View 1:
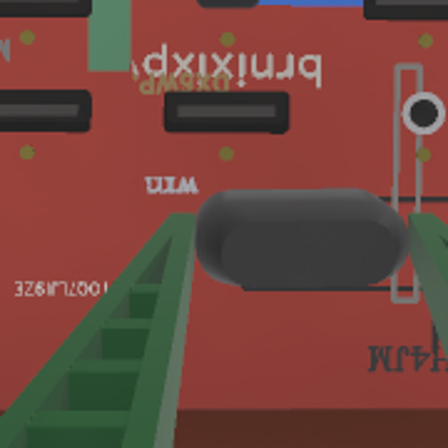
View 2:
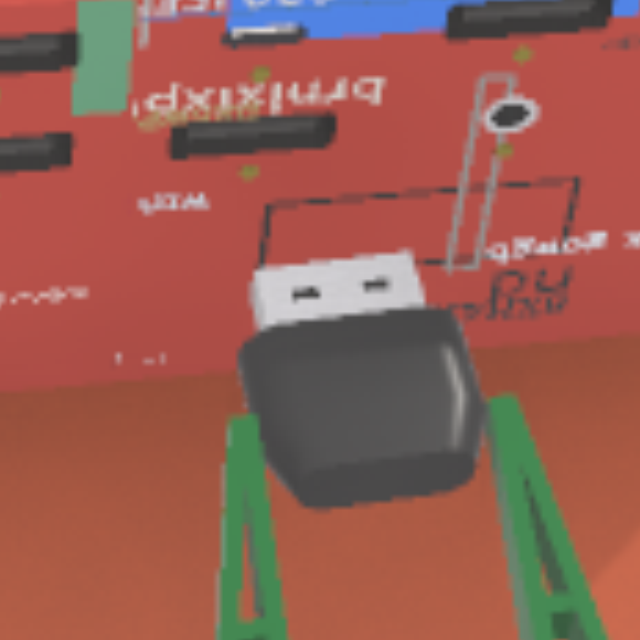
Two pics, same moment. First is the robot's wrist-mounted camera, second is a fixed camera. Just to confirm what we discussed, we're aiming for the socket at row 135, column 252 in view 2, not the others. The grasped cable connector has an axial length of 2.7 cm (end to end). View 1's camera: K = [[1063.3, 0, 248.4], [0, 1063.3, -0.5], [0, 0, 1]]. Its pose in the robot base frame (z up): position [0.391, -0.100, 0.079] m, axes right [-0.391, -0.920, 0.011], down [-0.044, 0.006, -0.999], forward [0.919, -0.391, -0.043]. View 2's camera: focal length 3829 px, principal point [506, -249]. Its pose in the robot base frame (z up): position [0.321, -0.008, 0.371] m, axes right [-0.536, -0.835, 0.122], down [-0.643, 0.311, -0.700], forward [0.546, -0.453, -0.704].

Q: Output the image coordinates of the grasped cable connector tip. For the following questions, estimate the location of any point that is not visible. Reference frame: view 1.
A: [285, 213]
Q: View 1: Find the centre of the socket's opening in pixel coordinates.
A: [226, 112]
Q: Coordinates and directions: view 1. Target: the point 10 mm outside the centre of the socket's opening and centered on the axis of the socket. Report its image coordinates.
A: [227, 123]
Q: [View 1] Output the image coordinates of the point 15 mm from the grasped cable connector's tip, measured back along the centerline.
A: [297, 233]
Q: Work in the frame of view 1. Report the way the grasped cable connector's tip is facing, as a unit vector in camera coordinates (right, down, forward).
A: [-0.06, 0.04, 1.00]
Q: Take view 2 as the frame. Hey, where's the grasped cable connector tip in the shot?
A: [331, 276]
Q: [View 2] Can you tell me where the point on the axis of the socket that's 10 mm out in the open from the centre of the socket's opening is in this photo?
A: [267, 211]
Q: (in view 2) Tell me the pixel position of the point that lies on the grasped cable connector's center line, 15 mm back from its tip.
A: [360, 384]
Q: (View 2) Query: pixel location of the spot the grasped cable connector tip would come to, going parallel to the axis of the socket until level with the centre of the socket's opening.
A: [315, 198]
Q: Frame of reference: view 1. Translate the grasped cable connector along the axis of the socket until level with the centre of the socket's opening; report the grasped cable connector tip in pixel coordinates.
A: [280, 195]
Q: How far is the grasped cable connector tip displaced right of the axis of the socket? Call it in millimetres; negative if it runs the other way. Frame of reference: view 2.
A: 5.1
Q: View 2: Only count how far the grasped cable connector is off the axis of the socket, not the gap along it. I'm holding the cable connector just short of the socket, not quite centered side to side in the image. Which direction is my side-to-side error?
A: Rightward.
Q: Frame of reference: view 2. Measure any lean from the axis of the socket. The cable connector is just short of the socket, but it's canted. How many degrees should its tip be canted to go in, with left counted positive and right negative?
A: -3°
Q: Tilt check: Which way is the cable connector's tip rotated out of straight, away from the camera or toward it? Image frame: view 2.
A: The tip is rotated 5° away from the camera.
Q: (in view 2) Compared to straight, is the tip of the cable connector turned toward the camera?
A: No
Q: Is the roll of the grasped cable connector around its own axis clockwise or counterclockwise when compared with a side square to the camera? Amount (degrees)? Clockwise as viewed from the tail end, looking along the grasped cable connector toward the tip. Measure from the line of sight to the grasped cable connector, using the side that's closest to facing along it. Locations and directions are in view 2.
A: 13° clockwise
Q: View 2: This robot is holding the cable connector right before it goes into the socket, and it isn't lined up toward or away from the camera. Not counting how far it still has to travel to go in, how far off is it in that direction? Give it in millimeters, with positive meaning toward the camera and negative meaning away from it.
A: -13.0 mm
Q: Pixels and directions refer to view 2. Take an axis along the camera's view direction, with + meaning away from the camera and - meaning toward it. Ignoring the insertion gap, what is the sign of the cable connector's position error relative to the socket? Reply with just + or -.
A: +
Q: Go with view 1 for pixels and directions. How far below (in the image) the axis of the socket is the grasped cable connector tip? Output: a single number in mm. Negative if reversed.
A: 11.8
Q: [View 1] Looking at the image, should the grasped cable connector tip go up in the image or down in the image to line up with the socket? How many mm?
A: 11.8 mm up
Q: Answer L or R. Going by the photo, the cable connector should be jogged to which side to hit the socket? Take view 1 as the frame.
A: L
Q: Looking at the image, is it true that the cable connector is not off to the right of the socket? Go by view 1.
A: No
